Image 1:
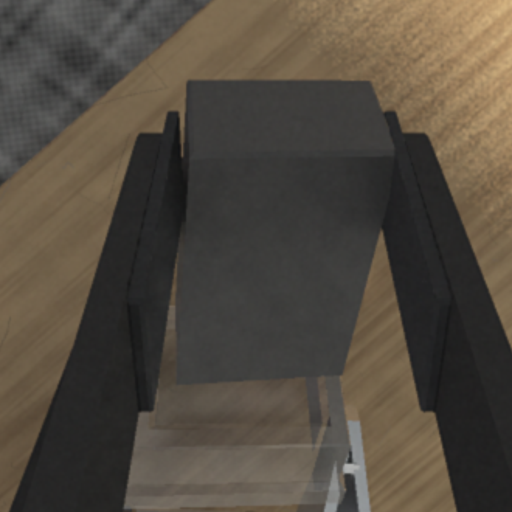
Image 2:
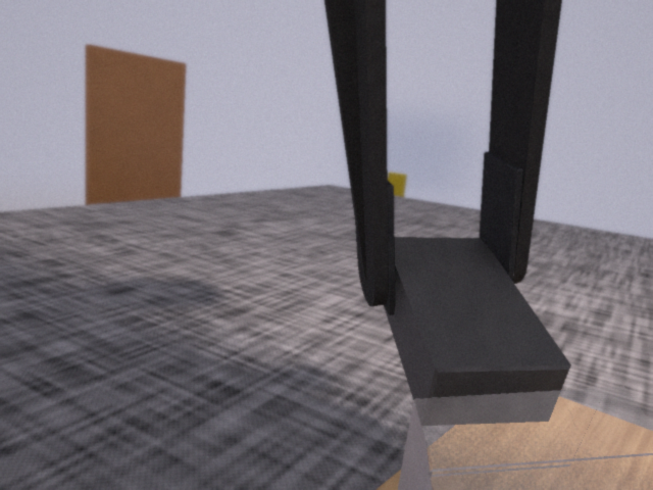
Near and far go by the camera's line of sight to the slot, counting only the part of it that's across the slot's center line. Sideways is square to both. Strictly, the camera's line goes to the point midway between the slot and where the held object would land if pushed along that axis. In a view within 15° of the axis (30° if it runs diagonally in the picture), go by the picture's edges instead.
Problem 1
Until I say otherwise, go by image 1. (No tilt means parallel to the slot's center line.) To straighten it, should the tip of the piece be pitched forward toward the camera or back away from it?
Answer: The tip should be pitched back away from the camera.
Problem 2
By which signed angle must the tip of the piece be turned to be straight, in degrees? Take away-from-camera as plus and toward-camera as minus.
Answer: +3°
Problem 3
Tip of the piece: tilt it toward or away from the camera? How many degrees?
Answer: Away, 3°
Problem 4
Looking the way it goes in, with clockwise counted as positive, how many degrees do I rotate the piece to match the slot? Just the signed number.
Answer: +3
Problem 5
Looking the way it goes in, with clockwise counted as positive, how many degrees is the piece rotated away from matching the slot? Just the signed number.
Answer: -3
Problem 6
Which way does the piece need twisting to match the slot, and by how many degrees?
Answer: Clockwise, 3°
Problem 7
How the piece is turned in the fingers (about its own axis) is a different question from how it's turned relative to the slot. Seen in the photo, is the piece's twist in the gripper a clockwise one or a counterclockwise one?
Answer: It's a counterclockwise twist.
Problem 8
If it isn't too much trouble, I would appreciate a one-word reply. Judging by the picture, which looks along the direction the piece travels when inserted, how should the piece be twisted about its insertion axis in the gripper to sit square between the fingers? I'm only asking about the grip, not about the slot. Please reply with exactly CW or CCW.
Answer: CW
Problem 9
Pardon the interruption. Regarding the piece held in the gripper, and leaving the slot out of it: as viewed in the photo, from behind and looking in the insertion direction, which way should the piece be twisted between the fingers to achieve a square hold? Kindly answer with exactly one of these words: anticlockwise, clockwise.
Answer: clockwise
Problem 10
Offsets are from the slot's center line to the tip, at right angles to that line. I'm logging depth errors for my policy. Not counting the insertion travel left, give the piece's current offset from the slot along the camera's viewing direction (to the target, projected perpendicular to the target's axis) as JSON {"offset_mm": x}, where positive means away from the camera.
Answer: {"offset_mm": 1.2}
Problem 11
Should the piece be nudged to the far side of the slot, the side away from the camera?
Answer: No
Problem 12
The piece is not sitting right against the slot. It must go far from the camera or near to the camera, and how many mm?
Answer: Near to the camera, by 1.2 mm.
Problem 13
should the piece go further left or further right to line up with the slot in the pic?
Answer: further left
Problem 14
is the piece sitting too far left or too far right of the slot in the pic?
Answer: too far right
